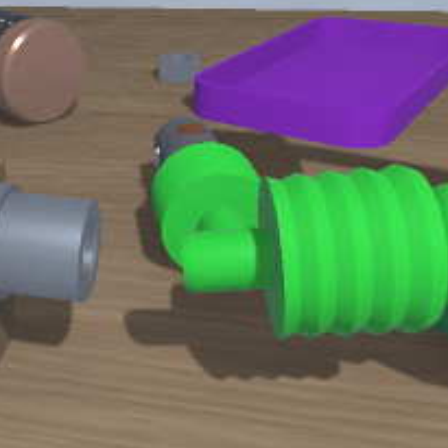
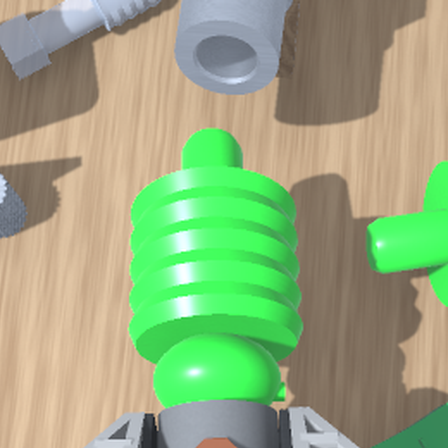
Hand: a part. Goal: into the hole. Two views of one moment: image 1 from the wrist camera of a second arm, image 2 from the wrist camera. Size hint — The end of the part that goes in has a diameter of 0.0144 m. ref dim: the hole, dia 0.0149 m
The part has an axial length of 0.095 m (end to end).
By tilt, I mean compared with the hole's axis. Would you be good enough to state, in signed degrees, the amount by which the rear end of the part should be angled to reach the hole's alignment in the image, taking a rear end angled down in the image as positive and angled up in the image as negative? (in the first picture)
+10.8°
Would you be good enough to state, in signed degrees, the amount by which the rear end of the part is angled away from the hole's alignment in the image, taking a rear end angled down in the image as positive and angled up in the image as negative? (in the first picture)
-10.8°
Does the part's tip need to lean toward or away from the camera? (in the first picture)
It needs to lean away from the camera.
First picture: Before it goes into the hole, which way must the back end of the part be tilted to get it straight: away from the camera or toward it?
The back end must be tilted 3.8° toward the camera.
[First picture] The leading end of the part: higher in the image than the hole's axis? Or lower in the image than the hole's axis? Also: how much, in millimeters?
0 mm
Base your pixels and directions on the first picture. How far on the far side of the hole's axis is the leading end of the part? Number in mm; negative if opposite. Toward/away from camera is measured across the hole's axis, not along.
-1
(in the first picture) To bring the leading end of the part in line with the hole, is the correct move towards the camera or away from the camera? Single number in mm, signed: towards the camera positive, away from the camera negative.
-1
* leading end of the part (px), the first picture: (182, 263)
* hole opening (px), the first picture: (90, 251)
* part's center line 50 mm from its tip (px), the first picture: (411, 247)
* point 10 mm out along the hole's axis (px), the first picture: (130, 255)
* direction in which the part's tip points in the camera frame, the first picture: [-0.98, 0.08, 0.19]
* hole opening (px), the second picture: (226, 60)
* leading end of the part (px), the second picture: (212, 145)
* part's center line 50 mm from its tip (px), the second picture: (216, 341)
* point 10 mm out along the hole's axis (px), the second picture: (221, 98)
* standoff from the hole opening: 22 mm
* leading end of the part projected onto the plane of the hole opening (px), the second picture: (223, 60)
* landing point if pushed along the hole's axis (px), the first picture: (89, 252)
